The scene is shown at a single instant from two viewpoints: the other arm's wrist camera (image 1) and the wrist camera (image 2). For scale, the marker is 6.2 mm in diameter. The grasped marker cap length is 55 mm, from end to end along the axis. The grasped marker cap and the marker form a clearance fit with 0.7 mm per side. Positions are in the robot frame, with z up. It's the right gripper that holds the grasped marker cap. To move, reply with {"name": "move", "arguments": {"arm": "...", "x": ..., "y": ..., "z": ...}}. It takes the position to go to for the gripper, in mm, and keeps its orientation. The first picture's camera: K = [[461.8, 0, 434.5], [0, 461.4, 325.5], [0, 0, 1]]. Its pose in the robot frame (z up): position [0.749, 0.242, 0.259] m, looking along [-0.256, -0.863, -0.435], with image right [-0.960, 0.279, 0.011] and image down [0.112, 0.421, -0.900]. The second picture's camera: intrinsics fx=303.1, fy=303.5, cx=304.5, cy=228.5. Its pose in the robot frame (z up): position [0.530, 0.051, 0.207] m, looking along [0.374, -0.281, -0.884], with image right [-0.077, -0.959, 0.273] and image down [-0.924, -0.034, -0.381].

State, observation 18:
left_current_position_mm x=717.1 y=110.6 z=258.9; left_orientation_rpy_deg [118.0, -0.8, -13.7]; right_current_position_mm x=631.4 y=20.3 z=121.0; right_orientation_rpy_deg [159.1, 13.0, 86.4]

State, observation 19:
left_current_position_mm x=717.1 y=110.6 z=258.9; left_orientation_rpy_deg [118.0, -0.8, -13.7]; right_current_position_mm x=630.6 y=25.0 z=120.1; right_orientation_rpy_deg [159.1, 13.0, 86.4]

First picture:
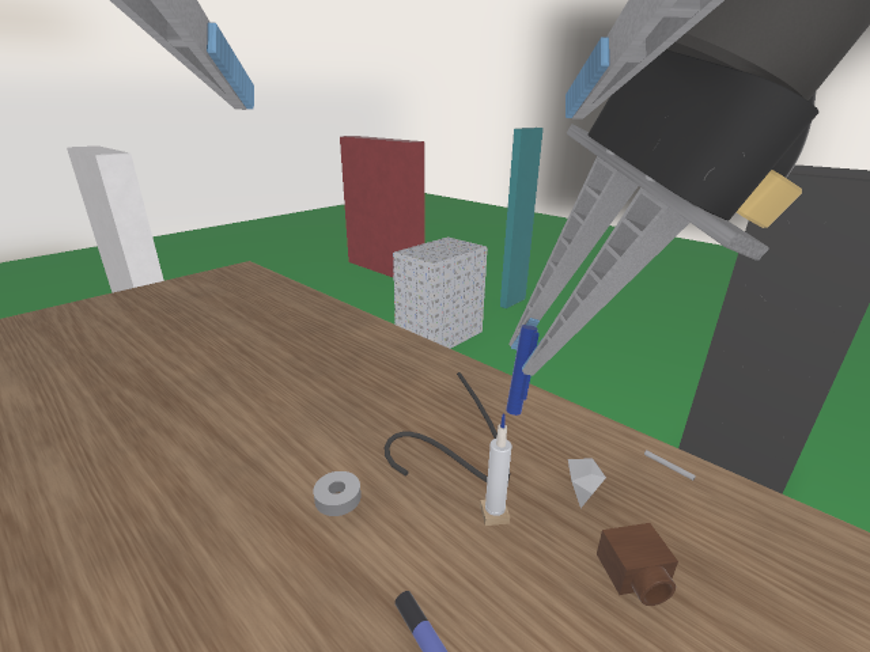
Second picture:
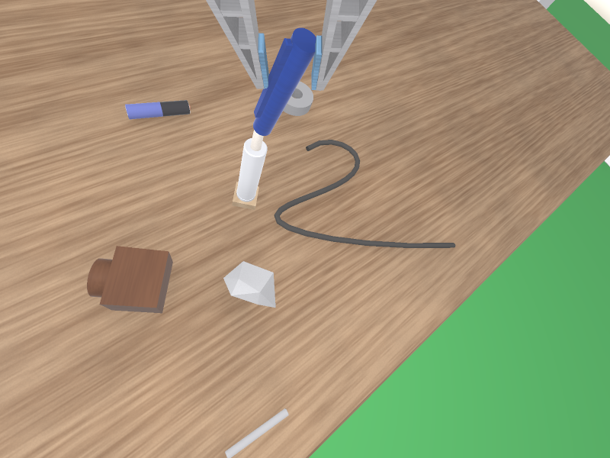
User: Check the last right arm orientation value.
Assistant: [159.1, 13.0, 86.4]
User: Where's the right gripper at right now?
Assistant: x=630.6 y=25.0 z=120.1
